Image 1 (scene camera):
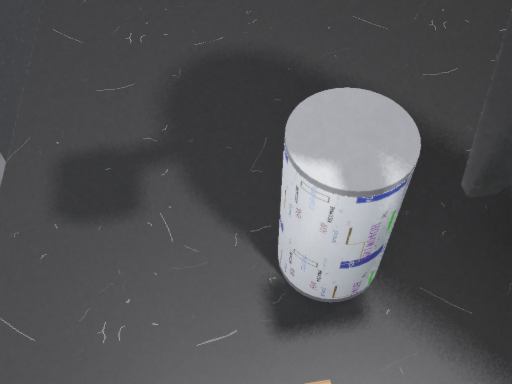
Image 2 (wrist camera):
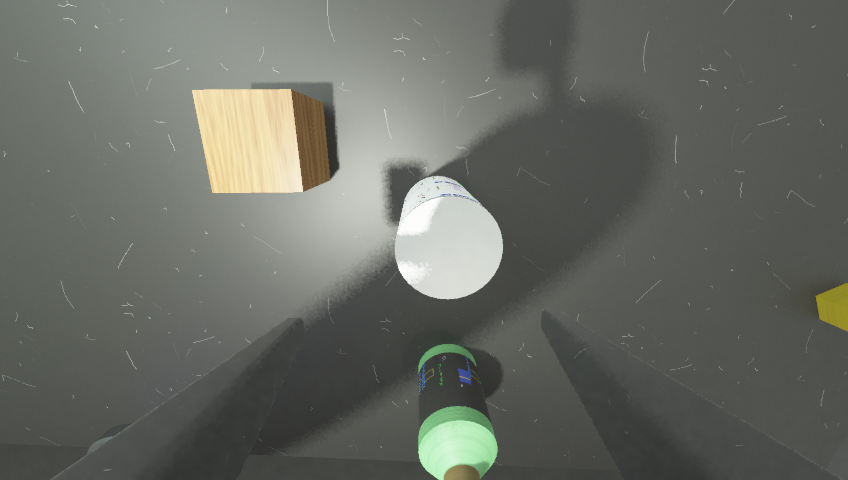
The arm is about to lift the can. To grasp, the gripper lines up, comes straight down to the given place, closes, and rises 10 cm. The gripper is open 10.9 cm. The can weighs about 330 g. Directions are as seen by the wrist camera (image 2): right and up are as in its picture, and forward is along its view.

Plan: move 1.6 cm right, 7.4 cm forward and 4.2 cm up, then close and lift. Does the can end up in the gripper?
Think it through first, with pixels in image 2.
Open fingertips: [366, 235] and [525, 231]
Their height above the table: 9.4 cm
Way in: clear.
The fingers overlap it by 2.8 cm from their tips.
Width at the pads: 6.5 cm
Once gripped, the pads press on it head-on.
Weight: about 330 g
Center of mass: [441, 225], 0.3 cm horizontally from the middle of where it's gripped
The pads can hold that.
Answer: Yes
